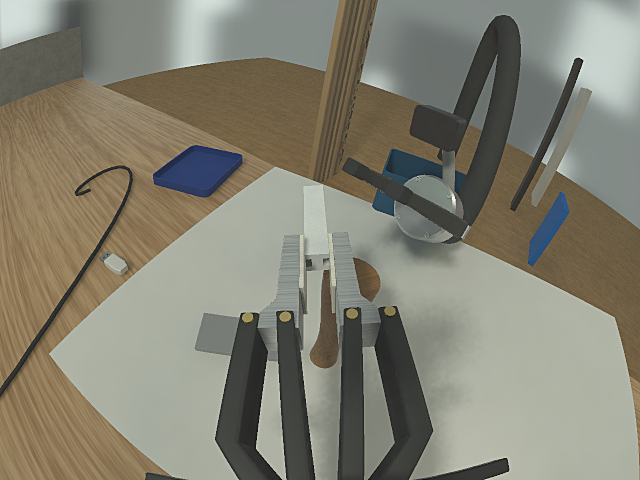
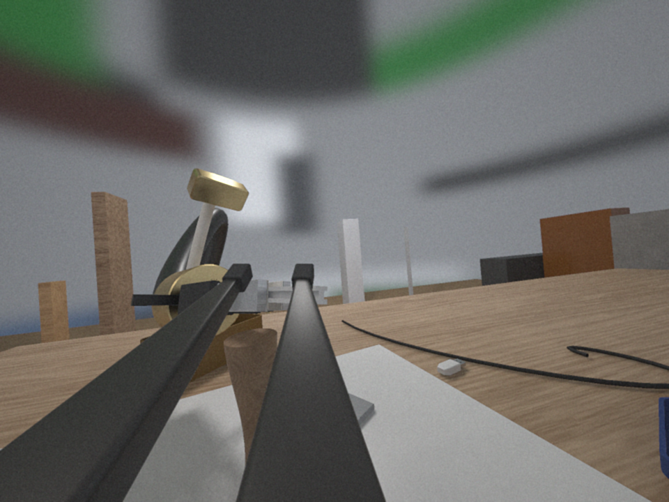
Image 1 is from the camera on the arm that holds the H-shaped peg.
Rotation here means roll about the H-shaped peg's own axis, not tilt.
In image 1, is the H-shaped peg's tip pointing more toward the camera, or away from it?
Away
